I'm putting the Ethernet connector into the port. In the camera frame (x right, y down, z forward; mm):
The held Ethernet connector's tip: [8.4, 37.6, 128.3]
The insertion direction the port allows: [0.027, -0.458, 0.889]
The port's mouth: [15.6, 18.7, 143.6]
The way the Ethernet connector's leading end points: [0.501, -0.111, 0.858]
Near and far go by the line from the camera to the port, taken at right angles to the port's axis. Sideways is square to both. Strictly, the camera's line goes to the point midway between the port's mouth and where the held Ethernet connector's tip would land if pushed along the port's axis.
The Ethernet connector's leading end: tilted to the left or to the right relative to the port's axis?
right
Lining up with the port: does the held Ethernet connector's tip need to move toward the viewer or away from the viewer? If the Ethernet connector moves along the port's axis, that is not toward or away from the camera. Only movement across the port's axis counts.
toward
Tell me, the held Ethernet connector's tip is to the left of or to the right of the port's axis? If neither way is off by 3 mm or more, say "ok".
left
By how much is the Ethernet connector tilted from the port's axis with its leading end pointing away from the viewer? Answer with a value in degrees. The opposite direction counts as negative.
22
